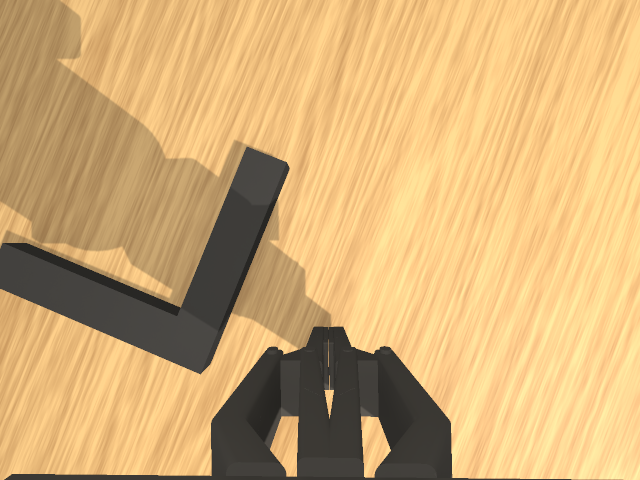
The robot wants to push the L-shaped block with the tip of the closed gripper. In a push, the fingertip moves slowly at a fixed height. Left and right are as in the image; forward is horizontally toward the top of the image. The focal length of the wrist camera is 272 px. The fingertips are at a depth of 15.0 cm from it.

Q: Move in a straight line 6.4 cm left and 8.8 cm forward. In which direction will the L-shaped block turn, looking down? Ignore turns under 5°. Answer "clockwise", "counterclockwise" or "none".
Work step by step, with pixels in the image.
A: The push goes from (328, 346) to (215, 187).
In the image, it goes mostly up.
The center of mass is at (163, 276).
The push's line passes right of the center of mass.
Pushing up, right of the center of mass, turns it counterclockwise.
Answer: counterclockwise

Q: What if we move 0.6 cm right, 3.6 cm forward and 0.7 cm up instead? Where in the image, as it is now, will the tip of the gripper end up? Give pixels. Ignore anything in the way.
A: (339, 283)

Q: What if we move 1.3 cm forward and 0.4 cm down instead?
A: (328, 320)

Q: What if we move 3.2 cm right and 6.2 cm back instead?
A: (388, 462)
